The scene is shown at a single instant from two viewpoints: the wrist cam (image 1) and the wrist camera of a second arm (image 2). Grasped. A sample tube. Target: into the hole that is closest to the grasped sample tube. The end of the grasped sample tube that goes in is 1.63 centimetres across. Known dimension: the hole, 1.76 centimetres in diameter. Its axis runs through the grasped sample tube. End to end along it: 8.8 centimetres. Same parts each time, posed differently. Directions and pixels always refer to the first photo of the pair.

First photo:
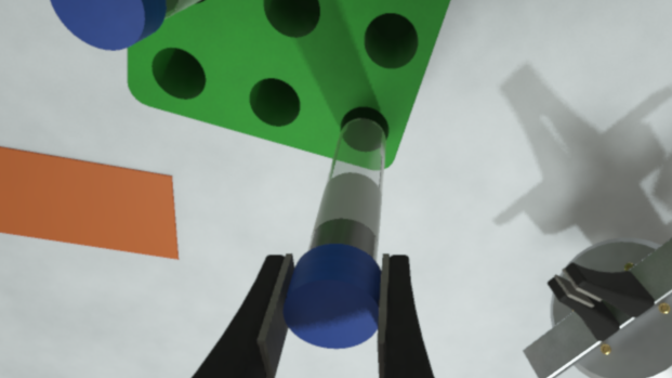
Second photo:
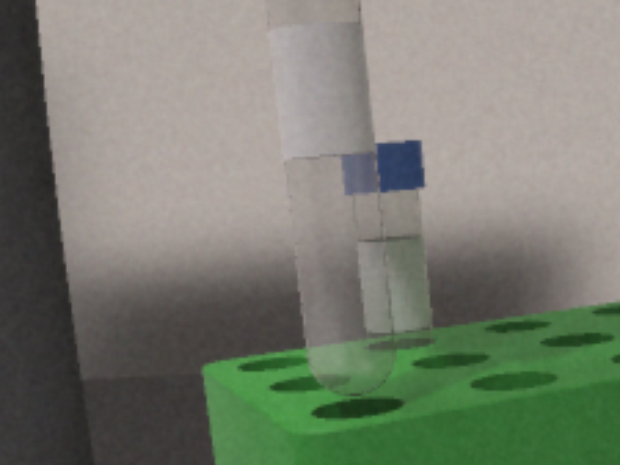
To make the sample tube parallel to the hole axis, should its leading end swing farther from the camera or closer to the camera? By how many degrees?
0°

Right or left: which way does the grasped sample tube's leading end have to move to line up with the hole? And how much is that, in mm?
0.0 mm

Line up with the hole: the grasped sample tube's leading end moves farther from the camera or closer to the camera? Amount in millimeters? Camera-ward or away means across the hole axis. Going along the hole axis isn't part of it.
0.0 mm

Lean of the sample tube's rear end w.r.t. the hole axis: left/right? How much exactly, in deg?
0°
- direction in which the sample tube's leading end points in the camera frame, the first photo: [0.00, -0.56, 0.83]

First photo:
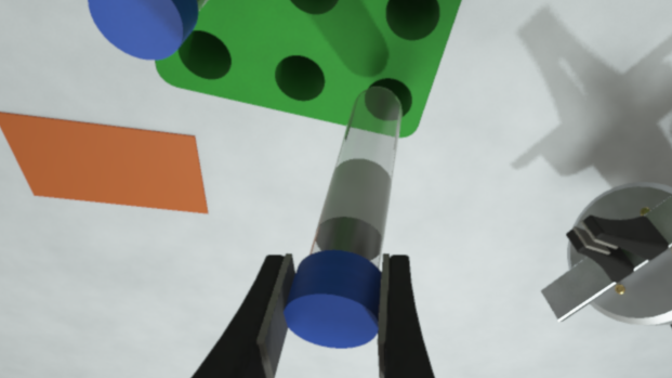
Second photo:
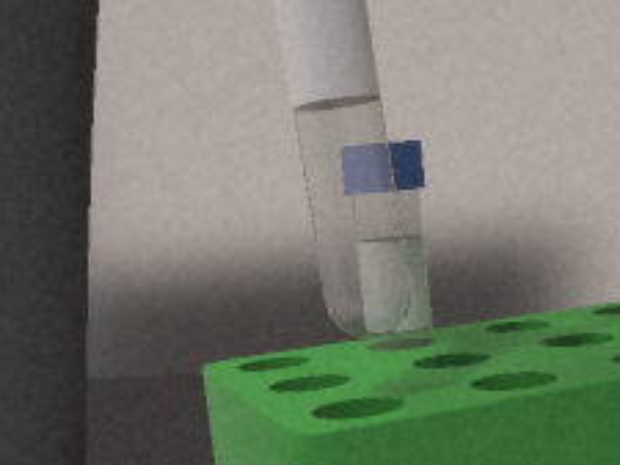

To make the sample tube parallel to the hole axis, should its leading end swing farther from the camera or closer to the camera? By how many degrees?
1° farther

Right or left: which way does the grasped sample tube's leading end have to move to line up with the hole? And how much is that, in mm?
3.0 mm right

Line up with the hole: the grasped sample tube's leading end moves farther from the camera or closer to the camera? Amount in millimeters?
6.8 mm farther

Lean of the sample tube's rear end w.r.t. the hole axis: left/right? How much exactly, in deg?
5° left
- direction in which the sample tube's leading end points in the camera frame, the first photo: [0.07, -0.69, 0.72]

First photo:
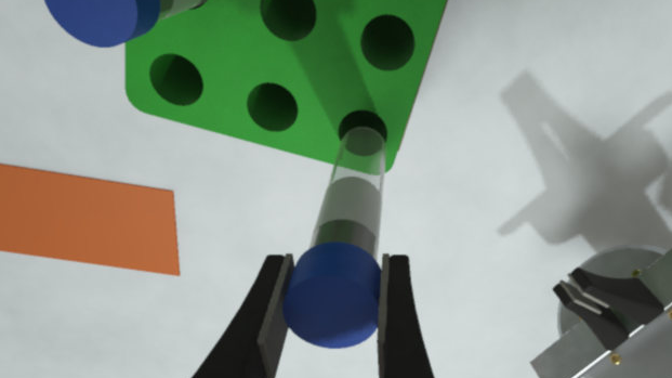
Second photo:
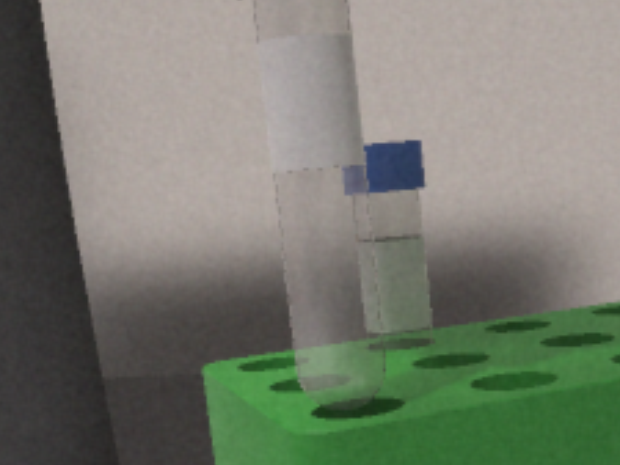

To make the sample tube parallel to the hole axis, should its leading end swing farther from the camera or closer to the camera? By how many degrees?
0°

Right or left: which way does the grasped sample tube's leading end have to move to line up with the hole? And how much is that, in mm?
1.2 mm left

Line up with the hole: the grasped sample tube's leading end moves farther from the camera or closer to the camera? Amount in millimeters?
2.7 mm closer

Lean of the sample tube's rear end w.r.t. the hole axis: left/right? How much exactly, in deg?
0°
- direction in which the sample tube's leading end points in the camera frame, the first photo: [0.00, -0.52, 0.85]

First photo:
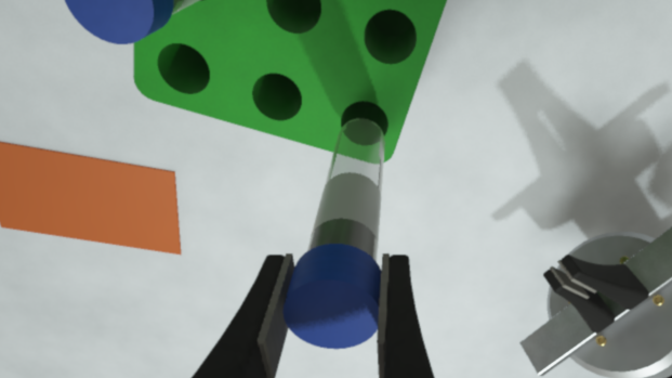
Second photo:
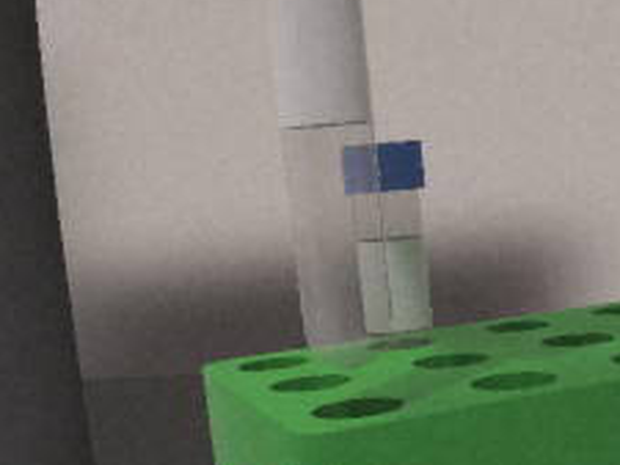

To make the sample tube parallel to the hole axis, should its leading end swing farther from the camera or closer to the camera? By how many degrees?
0°

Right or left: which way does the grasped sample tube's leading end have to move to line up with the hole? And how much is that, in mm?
0.0 mm

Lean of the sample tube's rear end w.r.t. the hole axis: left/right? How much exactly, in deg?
0°
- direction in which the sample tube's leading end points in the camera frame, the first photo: [-0.01, -0.56, 0.83]

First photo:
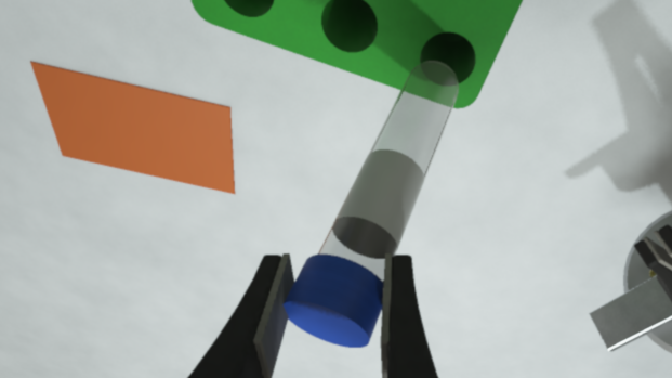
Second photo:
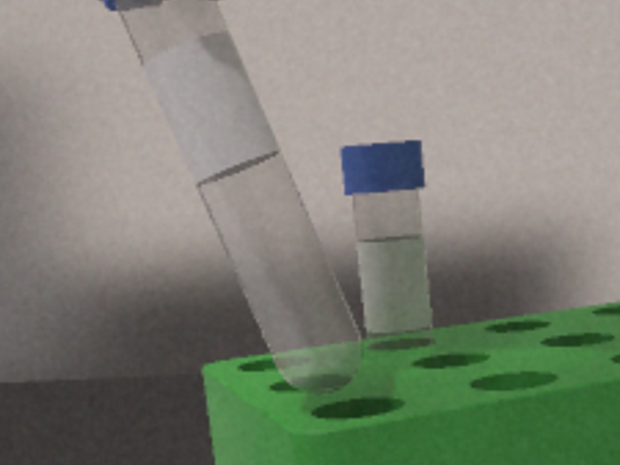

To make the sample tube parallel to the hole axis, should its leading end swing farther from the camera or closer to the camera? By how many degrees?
13° farther

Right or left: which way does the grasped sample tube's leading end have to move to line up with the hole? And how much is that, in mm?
2.3 mm right

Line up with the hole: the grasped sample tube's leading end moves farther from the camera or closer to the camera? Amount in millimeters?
2.9 mm closer

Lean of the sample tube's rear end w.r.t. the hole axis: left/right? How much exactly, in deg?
11° left
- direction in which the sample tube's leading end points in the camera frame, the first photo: [0.31, -0.76, 0.57]

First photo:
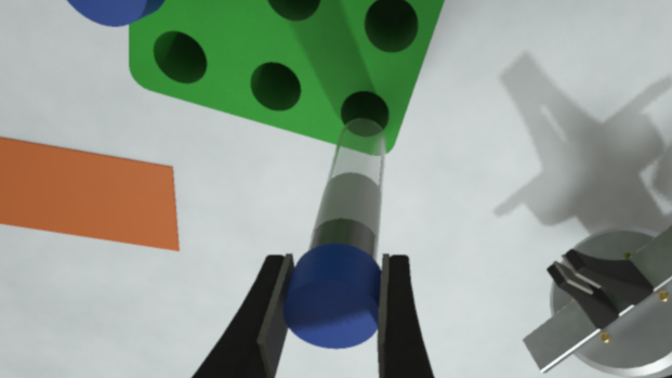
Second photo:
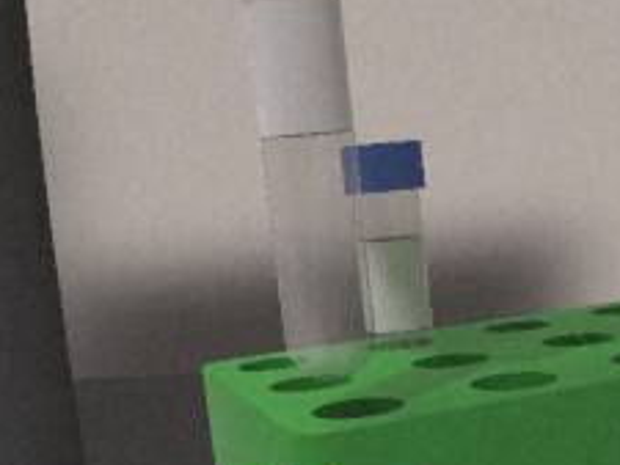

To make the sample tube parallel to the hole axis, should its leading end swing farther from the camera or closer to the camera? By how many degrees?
0°

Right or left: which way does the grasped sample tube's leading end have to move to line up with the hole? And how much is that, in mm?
0.8 mm left

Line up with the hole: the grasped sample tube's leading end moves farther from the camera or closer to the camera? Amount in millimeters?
4.1 mm closer

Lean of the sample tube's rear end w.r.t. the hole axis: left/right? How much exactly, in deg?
0°
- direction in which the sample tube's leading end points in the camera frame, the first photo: [0.00, -0.56, 0.83]
